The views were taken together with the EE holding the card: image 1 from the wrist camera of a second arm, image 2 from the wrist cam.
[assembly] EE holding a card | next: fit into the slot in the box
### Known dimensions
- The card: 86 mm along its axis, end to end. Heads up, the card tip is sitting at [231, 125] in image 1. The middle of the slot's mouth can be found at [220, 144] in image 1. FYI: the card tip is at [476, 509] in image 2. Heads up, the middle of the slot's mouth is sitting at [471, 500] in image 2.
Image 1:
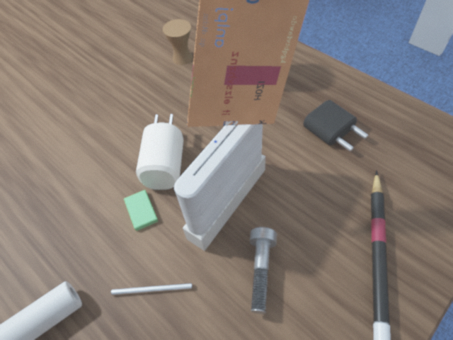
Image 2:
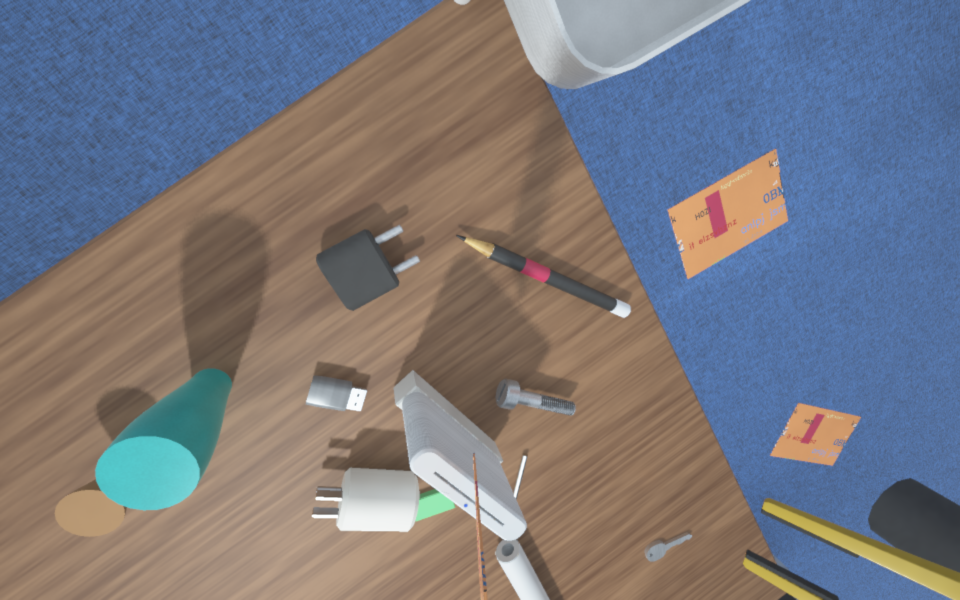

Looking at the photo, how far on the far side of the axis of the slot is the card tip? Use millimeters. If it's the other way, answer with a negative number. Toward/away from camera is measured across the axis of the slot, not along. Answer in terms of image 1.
2

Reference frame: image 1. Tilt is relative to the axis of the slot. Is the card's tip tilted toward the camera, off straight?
Yes.

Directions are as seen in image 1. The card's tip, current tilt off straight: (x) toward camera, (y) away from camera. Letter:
x

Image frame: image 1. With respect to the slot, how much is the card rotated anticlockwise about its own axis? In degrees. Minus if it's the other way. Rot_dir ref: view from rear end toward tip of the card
-40

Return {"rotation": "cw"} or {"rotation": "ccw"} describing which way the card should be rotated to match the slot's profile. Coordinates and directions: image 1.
{"rotation": "ccw"}
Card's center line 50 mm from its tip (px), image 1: [248, 43]
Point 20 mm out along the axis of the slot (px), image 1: [217, 123]
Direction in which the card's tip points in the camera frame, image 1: [-0.15, 0.74, 0.65]
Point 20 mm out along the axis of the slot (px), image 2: [481, 532]
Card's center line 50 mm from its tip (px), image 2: [482, 589]
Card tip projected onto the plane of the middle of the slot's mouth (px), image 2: [469, 487]
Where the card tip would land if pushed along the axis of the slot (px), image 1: [233, 140]
